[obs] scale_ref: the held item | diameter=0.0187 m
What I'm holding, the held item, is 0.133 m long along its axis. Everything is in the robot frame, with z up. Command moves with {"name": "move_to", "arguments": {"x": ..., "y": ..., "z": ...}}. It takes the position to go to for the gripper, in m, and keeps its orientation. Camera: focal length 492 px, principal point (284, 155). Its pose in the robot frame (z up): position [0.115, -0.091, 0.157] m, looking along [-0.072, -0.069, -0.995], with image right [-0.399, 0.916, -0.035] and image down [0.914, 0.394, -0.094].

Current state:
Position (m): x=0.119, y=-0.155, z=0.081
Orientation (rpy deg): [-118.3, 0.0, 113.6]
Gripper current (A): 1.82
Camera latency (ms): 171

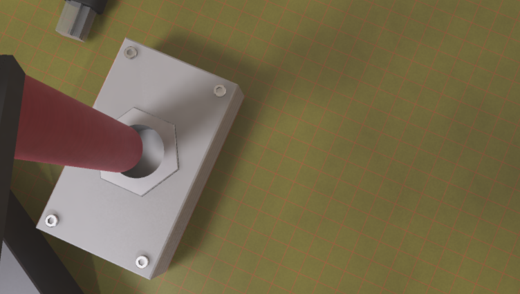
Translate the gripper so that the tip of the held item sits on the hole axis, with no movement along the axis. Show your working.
Now at x=0.119, y=-0.155, z=0.081
Move by x=-0.001, y=0.004, z=0.000
x: 0.119 - 0.001 = 0.118
y: -0.155 + 0.004 = -0.151
z: 0.081 + 0.000 = 0.081
=> {"name": "move_to", "arguments": {"x": 0.118, "y": -0.151, "z": 0.081}}
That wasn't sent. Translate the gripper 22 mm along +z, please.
{"name": "move_to", "arguments": {"x": 0.119, "y": -0.155, "z": 0.103}}
